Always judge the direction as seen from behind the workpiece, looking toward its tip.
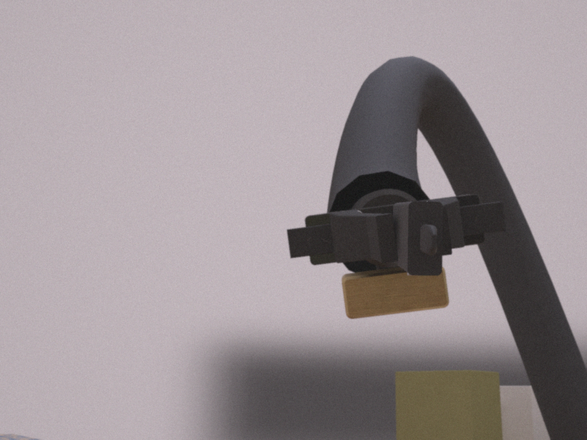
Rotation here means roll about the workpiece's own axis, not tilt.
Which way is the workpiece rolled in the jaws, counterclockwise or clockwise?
Counterclockwise
